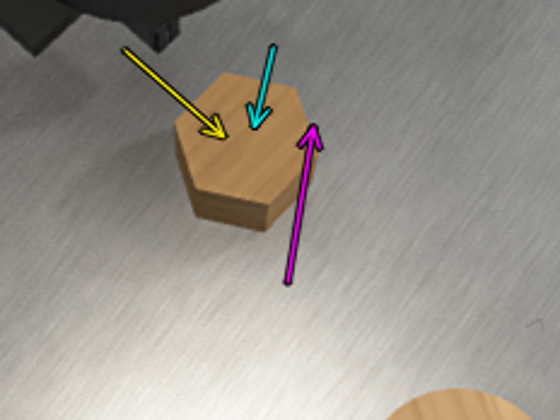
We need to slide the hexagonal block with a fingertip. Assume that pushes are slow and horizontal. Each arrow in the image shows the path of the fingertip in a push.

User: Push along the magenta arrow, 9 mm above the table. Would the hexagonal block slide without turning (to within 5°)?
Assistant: No.
